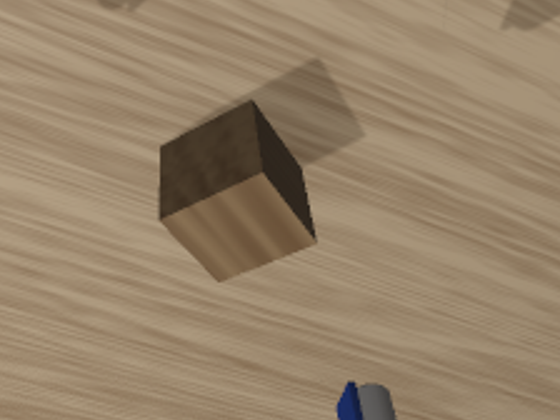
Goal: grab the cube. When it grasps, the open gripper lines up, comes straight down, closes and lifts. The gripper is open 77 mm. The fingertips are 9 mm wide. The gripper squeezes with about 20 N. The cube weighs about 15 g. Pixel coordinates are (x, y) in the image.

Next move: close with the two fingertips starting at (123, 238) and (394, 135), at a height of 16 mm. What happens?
It's held firmly, and lifts cleanly.
